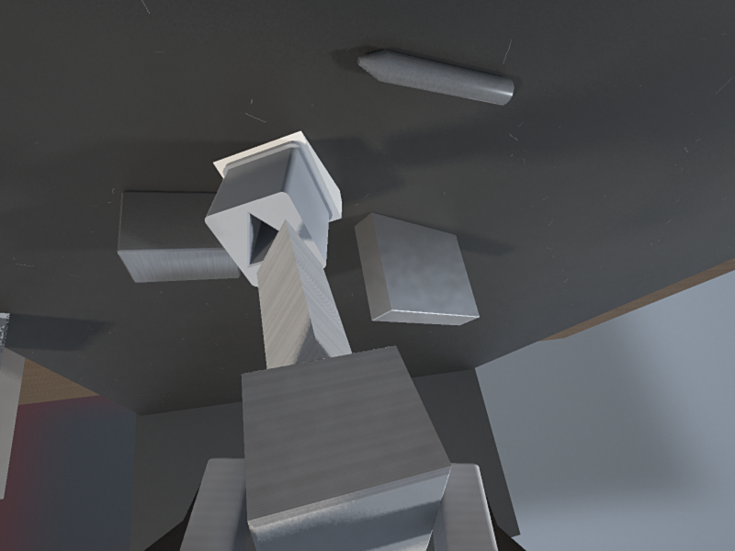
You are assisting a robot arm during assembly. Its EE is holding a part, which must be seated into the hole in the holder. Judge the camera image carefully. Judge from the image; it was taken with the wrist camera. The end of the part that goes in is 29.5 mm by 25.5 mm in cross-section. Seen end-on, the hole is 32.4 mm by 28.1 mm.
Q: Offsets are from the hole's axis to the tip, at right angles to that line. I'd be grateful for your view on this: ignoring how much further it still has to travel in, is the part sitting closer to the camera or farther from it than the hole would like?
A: closer

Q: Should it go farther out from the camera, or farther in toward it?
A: Farther out from the camera, 13.6 mm.

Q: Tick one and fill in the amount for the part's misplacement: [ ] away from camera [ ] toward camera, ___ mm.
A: Toward camera, 13.6 mm

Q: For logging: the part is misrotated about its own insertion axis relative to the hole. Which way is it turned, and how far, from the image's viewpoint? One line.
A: clockwise 22 degrees

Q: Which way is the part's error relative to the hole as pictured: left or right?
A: Right

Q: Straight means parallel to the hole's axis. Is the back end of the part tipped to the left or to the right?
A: right

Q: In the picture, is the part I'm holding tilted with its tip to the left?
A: Yes

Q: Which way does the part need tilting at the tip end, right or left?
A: Right

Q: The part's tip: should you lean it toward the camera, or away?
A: toward
